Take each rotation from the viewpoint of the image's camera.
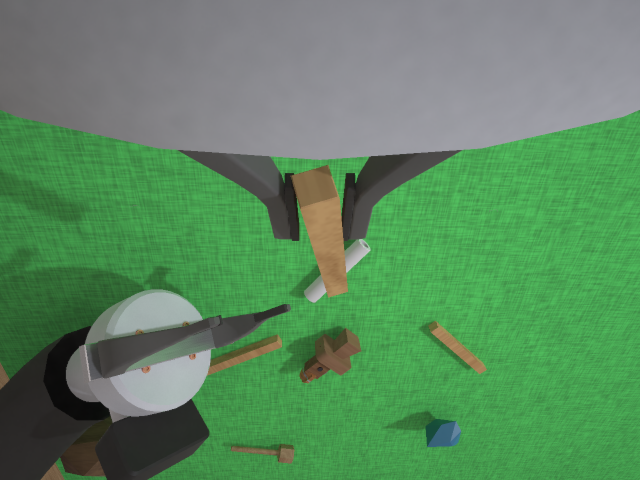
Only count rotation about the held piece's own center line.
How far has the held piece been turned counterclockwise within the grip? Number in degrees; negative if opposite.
16
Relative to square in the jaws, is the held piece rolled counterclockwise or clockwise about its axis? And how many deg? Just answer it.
counterclockwise, 16 degrees
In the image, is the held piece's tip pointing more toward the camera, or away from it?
away
